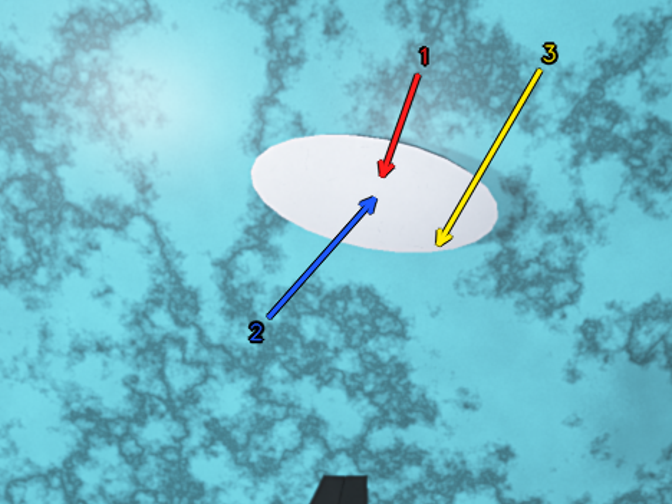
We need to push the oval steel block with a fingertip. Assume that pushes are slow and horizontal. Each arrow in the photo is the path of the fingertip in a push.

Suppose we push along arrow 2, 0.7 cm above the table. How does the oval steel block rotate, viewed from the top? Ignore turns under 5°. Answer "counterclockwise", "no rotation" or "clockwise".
no rotation
